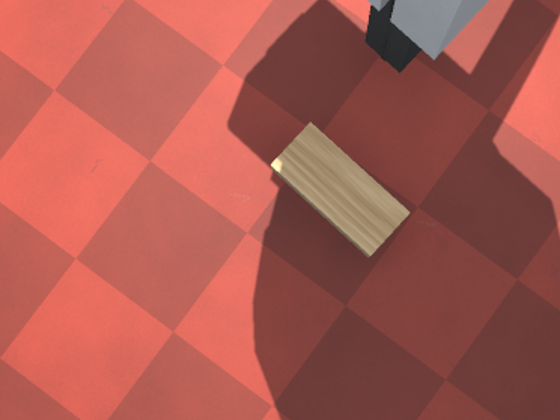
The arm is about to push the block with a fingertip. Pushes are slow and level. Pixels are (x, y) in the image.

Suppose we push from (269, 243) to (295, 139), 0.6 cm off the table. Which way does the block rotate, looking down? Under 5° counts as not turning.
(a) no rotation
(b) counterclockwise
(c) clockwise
c
